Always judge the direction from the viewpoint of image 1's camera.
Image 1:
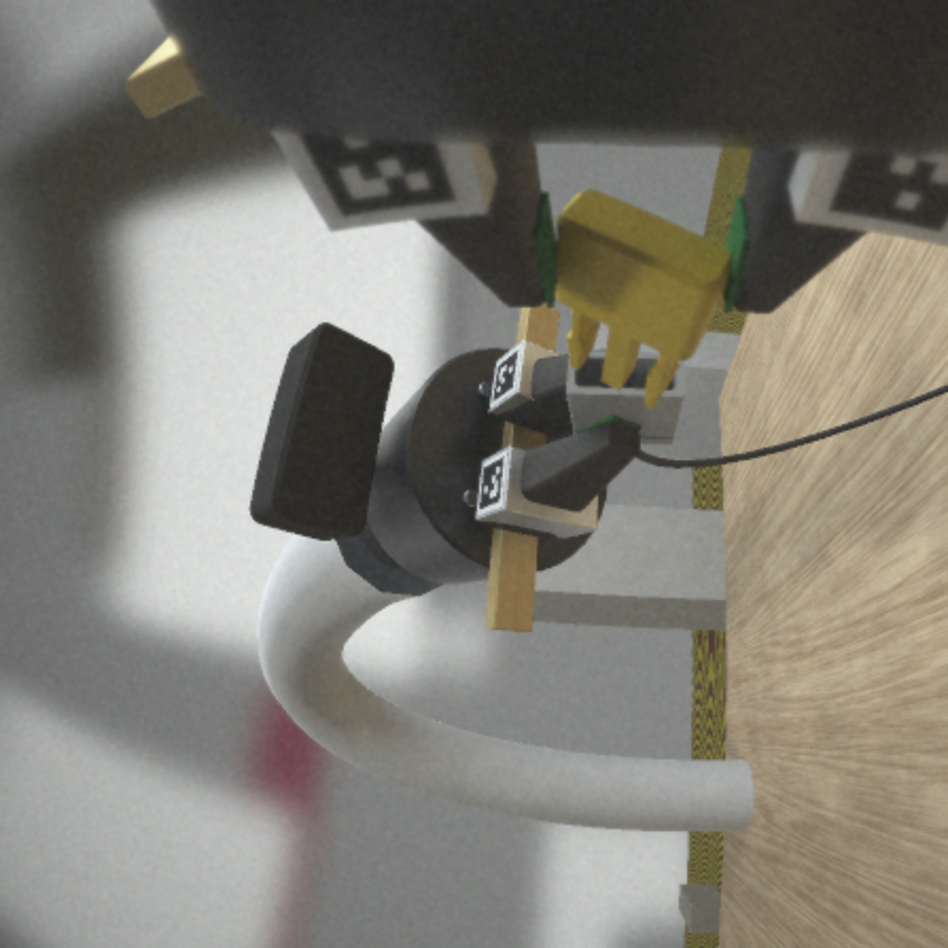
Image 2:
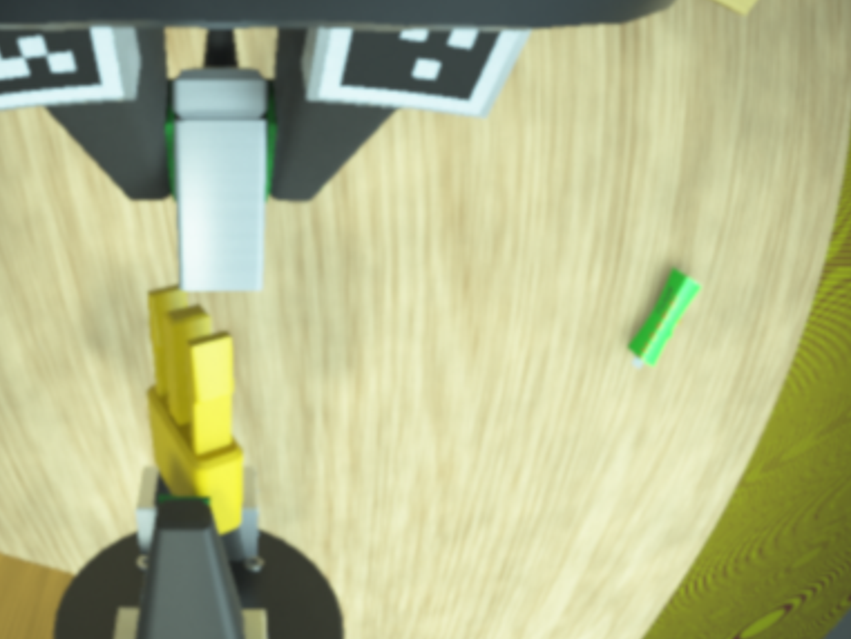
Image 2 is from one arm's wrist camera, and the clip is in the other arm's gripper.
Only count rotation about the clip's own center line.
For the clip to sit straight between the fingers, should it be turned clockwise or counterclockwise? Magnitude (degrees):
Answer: counterclockwise, 26°

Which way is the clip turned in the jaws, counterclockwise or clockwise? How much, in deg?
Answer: clockwise, 26°
